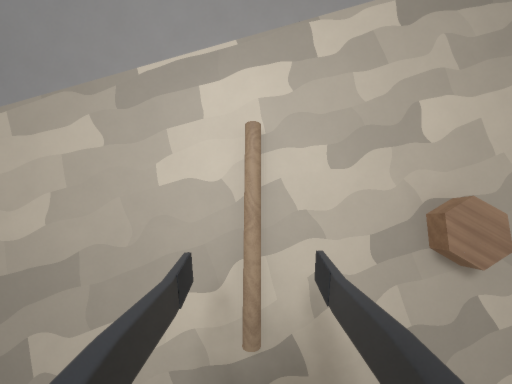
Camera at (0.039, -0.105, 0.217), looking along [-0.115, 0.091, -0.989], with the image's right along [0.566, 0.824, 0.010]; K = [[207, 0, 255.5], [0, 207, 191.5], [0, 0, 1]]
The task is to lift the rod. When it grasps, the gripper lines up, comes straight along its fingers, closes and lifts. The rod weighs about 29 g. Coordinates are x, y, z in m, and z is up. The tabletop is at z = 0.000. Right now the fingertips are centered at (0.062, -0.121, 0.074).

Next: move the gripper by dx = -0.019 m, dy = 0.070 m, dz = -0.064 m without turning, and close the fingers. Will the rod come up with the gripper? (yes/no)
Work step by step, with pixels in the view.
Open fingertips: (260, 195) and (340, 195)
Their height above the table: 0.010 m
Way in: a finger hits the rod at (255, 208).
Answer: no
